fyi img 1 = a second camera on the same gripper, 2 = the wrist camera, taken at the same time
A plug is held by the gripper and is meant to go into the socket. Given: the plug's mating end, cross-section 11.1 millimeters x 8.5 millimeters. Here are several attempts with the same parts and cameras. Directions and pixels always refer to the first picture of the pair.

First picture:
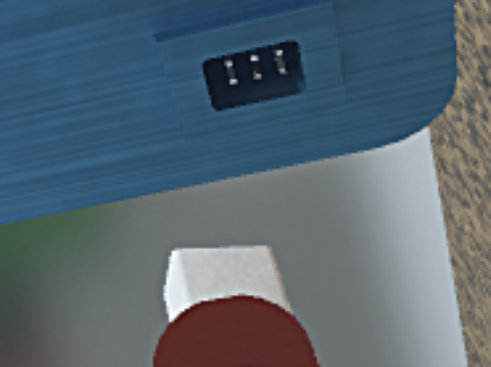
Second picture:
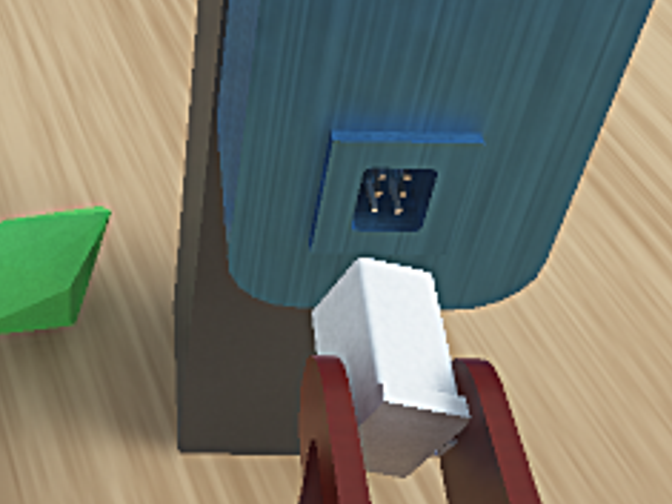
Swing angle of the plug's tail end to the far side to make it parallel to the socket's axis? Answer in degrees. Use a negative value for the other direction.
0
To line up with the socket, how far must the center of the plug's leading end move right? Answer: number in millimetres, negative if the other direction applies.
9.1
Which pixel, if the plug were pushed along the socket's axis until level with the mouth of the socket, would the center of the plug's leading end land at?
[190, 135]

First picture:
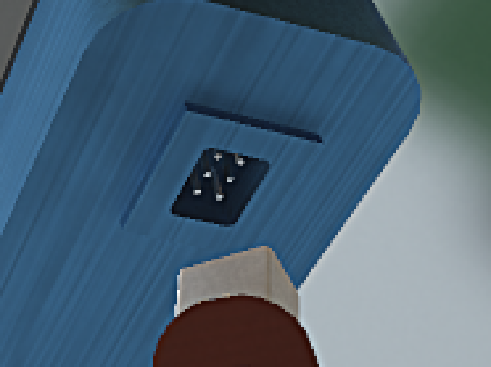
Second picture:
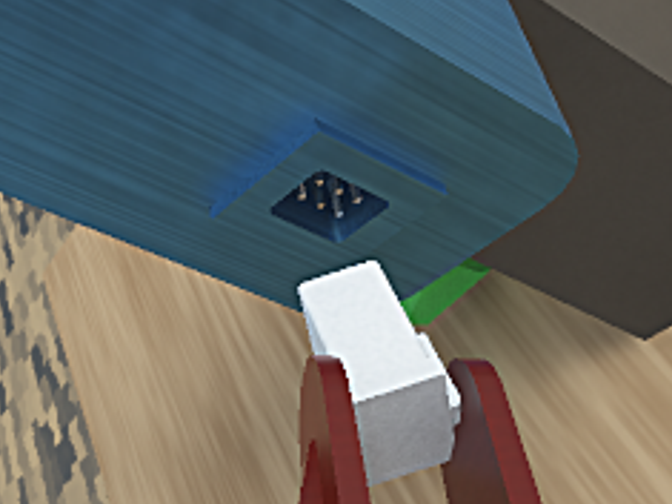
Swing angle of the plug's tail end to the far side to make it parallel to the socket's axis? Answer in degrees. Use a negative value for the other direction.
7
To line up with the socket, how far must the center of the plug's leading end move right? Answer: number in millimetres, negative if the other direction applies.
0.9
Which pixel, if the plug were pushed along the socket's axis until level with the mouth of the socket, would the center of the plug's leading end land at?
[214, 197]
